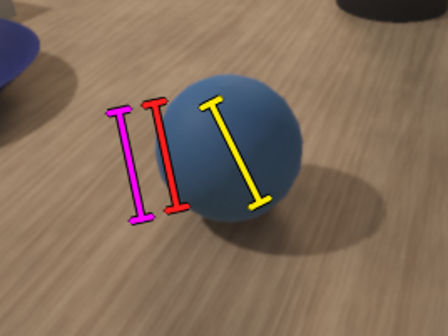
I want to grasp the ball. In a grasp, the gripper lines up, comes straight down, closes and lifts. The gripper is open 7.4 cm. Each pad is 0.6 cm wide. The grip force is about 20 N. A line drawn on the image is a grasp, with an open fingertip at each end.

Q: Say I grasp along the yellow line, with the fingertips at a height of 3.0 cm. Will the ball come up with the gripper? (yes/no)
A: yes
